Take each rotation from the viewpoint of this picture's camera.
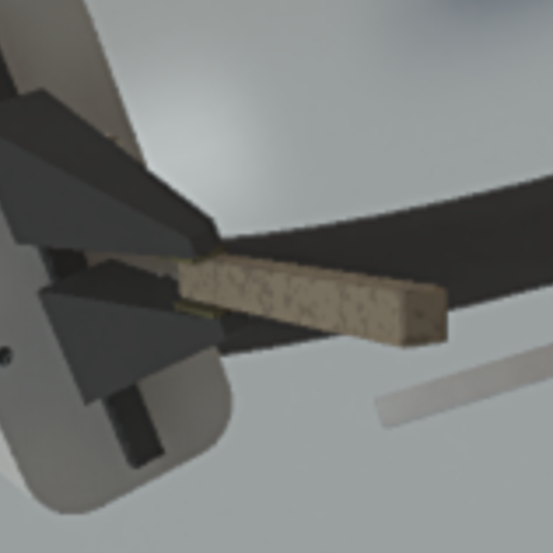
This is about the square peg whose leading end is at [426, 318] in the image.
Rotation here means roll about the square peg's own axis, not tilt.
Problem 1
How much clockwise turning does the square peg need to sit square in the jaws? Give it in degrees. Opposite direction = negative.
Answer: -18
